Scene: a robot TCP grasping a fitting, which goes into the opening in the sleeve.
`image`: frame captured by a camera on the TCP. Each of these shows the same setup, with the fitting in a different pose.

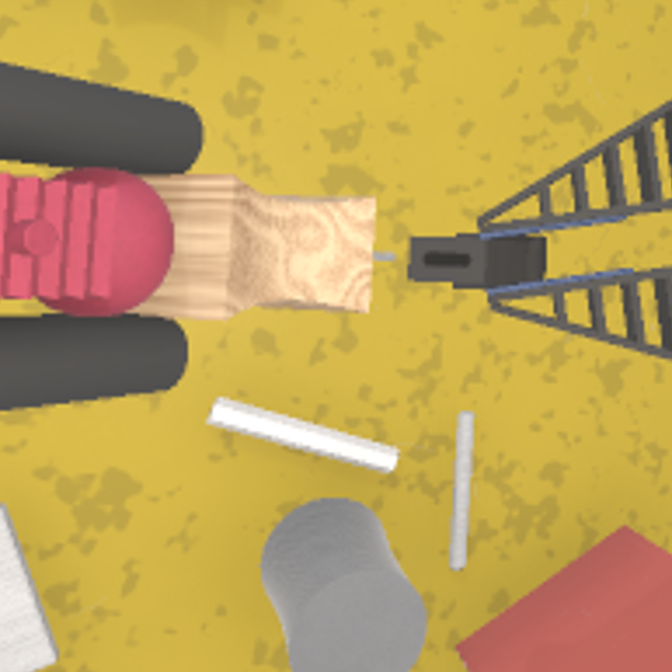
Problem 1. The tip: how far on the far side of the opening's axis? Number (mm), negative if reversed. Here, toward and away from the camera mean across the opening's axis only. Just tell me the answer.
0
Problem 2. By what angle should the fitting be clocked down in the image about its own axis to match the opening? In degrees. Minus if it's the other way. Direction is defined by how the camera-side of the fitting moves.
0
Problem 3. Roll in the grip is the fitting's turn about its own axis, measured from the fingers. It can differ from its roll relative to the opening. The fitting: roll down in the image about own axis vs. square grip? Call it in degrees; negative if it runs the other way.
0
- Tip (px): x=372, y=256
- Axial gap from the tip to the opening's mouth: 22 mm

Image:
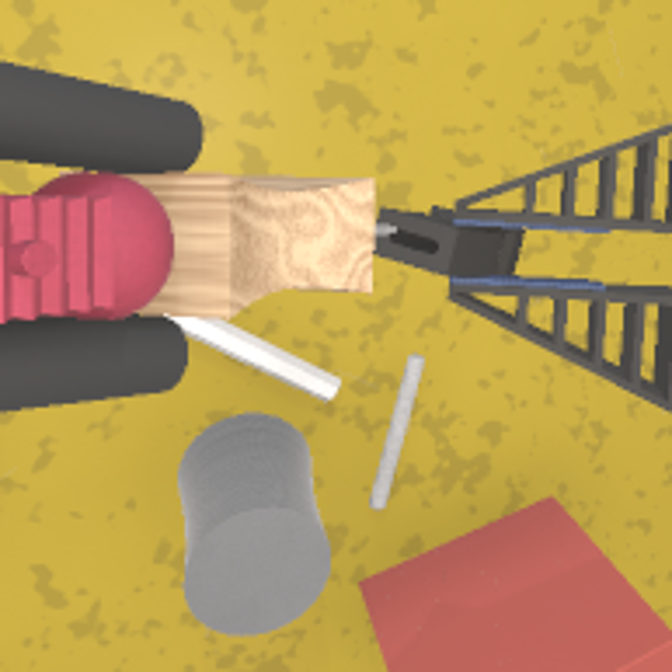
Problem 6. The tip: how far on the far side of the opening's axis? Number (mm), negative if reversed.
-1
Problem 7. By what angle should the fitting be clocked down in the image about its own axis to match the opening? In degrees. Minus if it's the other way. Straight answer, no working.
13
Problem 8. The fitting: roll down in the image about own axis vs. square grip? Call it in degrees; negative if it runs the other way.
0
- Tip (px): x=374, y=228
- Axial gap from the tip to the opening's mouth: 13 mm

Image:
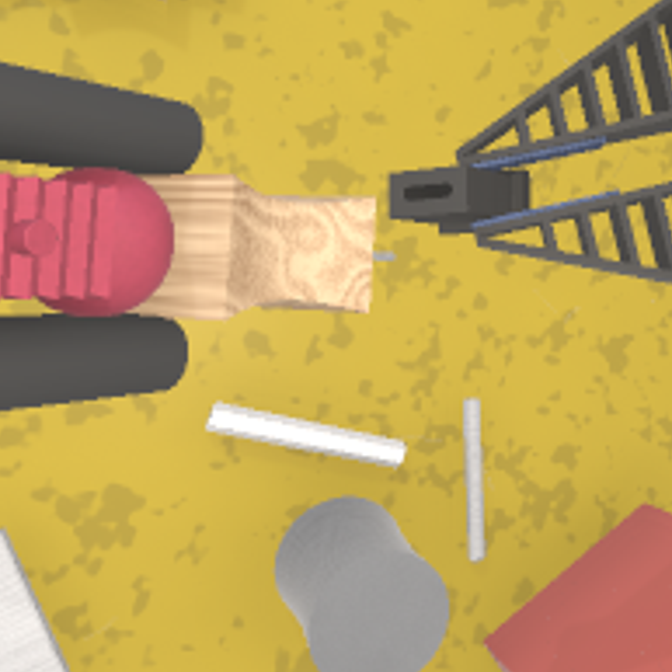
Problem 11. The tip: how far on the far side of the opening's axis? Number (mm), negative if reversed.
-2
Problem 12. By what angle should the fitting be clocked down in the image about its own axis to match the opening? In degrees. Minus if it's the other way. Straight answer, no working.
-6
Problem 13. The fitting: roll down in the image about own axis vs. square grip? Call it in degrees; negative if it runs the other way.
0
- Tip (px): x=372, y=256
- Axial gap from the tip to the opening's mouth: 17 mm

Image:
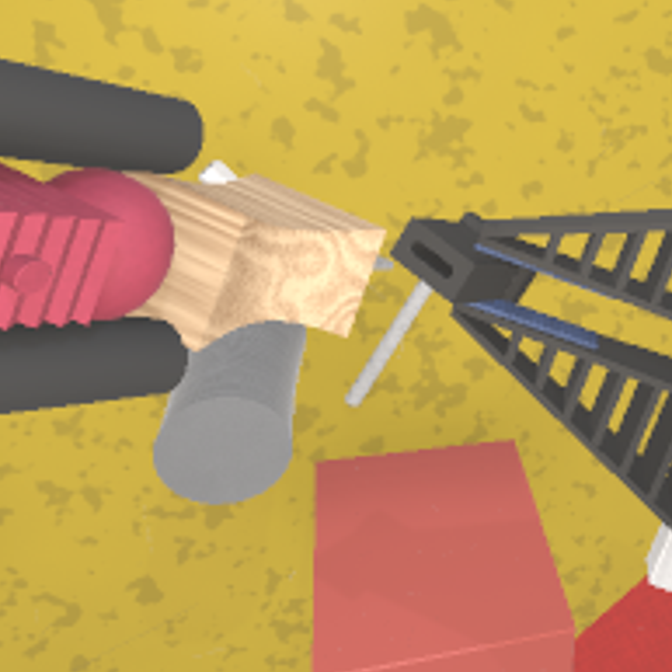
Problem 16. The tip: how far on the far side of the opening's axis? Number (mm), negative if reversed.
-1
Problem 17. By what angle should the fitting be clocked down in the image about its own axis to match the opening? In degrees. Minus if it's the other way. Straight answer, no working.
13
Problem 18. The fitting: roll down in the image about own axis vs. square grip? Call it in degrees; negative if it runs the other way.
19
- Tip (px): x=372, y=257
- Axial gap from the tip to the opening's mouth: 19 mm

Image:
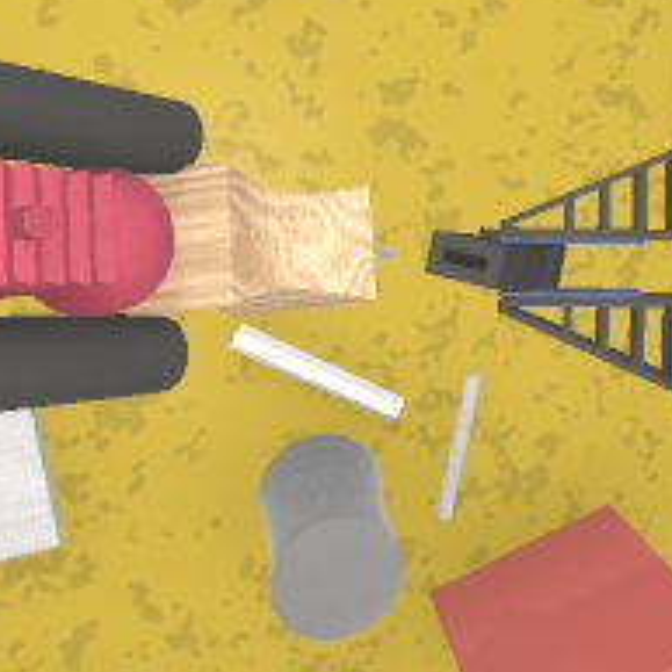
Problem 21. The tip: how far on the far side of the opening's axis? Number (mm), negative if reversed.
0
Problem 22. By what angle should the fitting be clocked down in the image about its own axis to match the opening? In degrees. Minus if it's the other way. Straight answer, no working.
18
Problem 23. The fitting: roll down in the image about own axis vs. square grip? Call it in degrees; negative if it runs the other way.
-8
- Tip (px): x=372, y=255
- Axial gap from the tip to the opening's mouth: 27 mm

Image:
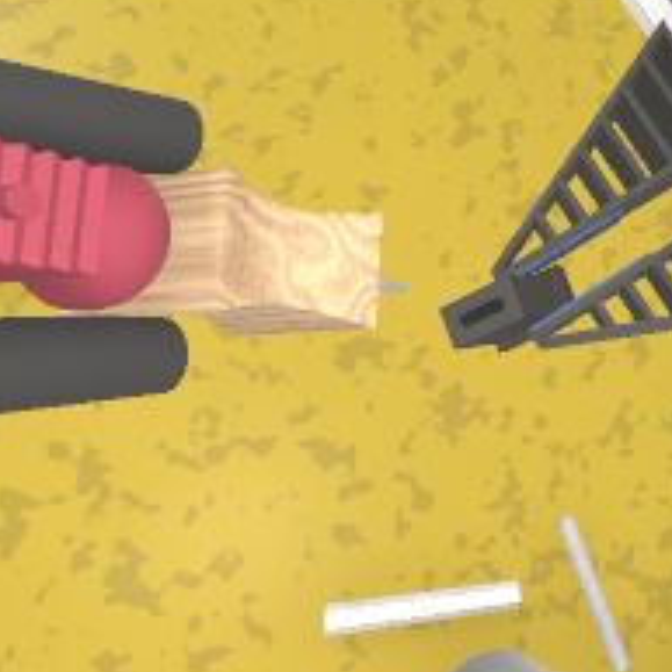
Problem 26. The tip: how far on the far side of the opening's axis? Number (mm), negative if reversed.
2
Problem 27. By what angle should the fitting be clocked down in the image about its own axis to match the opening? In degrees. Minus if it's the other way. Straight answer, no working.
-21
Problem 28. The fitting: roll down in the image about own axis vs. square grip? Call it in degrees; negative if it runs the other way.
-6
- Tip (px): x=386, y=288
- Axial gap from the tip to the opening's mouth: 26 mm

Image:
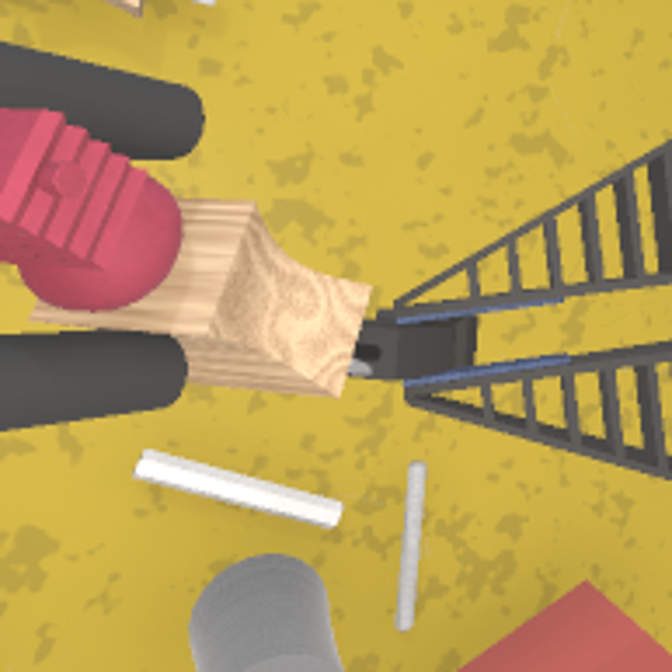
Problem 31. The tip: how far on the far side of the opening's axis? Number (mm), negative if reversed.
-3
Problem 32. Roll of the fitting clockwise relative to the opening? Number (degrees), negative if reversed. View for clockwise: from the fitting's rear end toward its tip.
-1
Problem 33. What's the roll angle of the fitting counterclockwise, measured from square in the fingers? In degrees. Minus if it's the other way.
-1
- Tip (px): x=347, y=369
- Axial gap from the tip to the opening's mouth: 6 mm

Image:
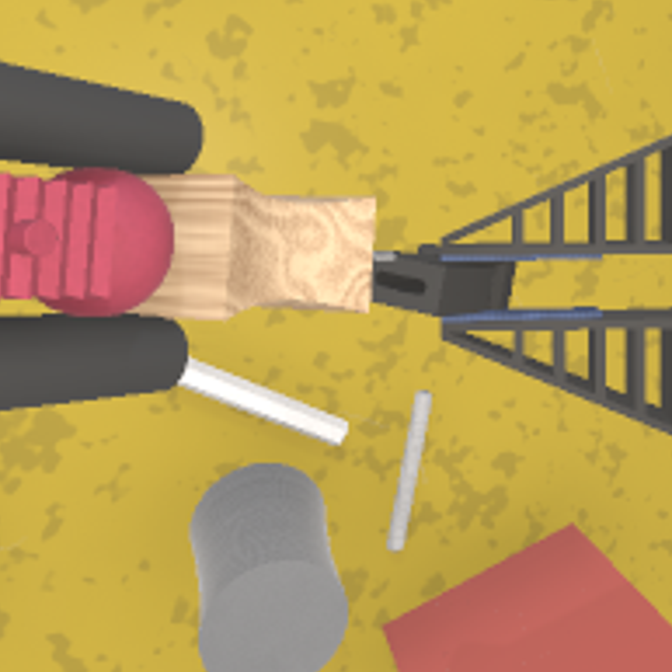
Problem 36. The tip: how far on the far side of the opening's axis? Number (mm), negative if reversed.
-1
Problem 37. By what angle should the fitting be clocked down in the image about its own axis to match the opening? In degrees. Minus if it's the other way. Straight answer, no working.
9
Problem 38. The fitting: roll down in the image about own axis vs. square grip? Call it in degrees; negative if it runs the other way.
0
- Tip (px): x=372, y=256
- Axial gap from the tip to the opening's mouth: 8 mm
